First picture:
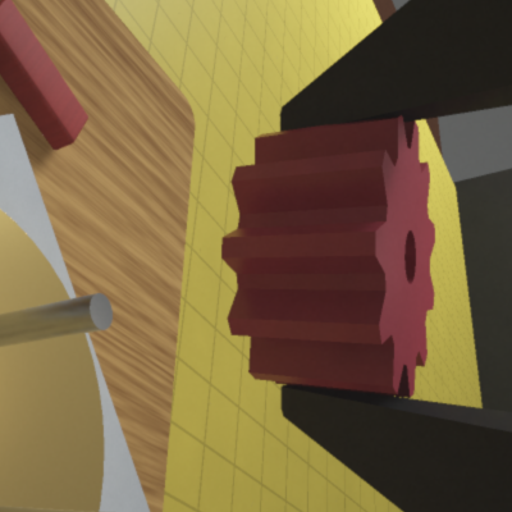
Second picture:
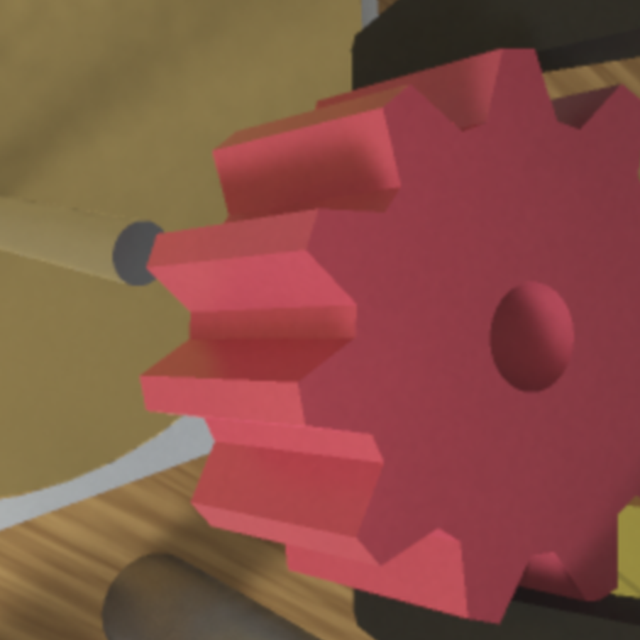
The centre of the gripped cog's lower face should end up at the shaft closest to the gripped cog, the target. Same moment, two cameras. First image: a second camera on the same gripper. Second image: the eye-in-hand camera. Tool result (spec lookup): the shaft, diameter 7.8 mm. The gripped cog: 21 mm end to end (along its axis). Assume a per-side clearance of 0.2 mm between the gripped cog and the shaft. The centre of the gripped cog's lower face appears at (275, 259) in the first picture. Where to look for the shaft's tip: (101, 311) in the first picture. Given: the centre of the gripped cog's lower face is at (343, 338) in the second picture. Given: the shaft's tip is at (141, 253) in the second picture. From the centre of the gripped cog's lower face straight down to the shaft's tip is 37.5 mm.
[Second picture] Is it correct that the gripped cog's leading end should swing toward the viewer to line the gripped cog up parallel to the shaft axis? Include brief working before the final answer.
If it were straight, the gripped cog would be seen about 42° from end-on
It's seen about 40° from end-on
Its rear end leans 42 - 40 = 2° toward the viewer, so its leading end points away from the viewer
Final answer: Yes
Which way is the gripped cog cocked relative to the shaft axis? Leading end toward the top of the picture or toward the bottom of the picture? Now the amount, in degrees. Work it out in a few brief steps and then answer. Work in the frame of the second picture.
Leading end at (343, 338)
20 mm back along its center line: (523, 337)
If it were straight, that would be at (522, 386)
The difference has a component of 47.9 px toward the top of the picture
At about 13.3 px/mm, that's 47.9 / 13.3 = 3.6 mm
Its rear end leans asin(3.6 / 20) = 10° that way, so its leading end points toward the bottom of the picture
Final answer: 10° down
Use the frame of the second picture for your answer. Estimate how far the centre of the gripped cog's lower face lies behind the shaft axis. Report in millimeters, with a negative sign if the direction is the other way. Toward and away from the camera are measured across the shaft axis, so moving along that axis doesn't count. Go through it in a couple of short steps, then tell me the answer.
The second picture: leading end at (343, 338), shaft at (141, 253)
The first picture: leading end at (275, 259), shaft at (101, 311)
Let g be the gap along the axis, d the offset away from the second picture's camera, and s the offset downward in the second picture
s ≈ 3.5 mm
In the second picture it looks 19.5 mm out along the axis: 0.54 g + 0.84 d - 0.02 s = 19.5
In the first picture it looks 31.2 mm out along the axis: 0.81 g - 0.57 d + 0.14 s = 31.2
Solving: g = 37.4 mm, d = -0.7 mm
Final answer: -0.7
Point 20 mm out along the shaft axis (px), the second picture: (243, 276)
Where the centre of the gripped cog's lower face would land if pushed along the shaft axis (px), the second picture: (129, 281)
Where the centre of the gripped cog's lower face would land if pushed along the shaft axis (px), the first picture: (102, 295)
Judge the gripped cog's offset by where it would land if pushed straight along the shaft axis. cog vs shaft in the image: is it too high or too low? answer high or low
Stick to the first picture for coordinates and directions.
high
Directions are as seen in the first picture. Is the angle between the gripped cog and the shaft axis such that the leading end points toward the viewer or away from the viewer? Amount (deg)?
0°
